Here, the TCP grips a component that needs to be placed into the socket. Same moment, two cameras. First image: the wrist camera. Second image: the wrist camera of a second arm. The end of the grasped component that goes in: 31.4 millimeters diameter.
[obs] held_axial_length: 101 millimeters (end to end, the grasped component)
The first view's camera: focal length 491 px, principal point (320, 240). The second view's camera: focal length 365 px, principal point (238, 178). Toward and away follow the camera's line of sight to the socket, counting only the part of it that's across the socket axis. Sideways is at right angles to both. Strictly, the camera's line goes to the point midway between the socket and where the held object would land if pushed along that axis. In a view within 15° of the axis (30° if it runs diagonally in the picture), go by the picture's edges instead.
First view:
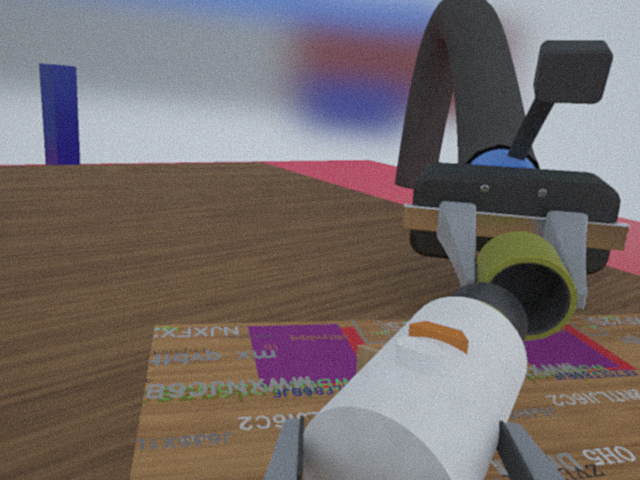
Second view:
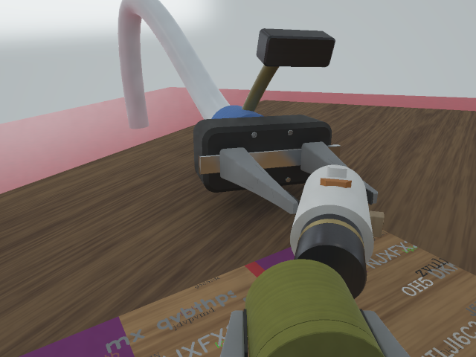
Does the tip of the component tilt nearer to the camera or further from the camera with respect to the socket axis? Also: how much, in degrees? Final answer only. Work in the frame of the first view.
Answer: Further, 6°
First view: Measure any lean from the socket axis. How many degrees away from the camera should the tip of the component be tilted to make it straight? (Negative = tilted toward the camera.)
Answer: -6°
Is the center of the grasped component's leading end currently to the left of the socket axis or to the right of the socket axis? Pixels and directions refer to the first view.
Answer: Left
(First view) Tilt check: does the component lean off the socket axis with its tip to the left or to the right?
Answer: Right
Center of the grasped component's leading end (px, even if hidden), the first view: (486, 318)
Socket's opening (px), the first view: (526, 299)
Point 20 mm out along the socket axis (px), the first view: (533, 321)
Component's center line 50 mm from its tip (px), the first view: (445, 380)
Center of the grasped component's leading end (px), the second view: (328, 276)
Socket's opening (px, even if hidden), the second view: (297, 304)
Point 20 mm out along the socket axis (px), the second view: (288, 273)
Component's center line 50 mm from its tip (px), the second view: (331, 225)
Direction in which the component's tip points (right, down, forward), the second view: [-0.27, 0.31, -0.91]
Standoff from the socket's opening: 19.7 mm
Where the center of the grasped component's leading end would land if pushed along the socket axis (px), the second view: (342, 306)
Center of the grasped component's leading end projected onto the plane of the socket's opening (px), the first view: (483, 297)
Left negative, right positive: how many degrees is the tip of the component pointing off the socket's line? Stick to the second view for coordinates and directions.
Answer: -16°
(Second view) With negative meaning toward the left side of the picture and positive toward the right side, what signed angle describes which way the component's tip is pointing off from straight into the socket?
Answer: -16°
